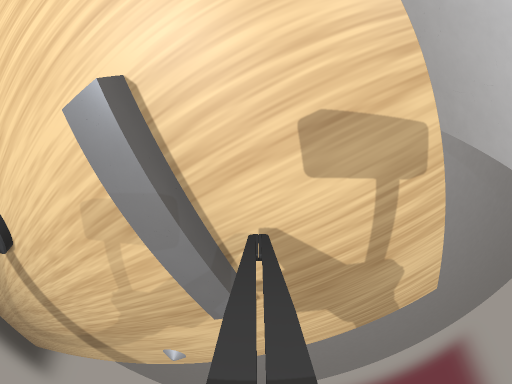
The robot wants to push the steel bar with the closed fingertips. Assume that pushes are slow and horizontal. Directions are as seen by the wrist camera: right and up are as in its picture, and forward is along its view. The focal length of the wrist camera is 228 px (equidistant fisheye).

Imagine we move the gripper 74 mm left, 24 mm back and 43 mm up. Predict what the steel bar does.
It slides, and turns counterclockwise by about 10° (seen from above).

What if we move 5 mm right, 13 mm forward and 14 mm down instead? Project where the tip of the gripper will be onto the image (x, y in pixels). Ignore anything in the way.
[265, 252]
